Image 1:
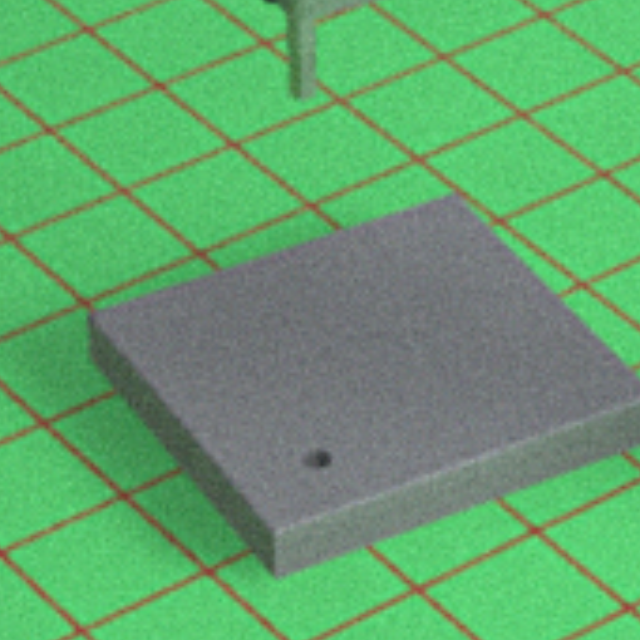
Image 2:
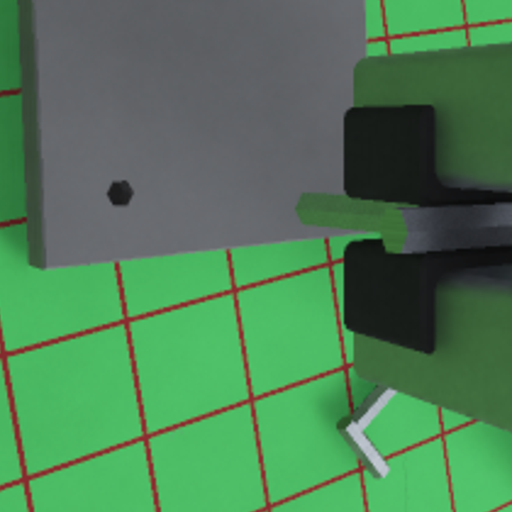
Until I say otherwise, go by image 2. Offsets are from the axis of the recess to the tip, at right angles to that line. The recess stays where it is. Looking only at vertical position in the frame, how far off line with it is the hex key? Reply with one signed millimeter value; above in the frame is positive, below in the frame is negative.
+1 mm
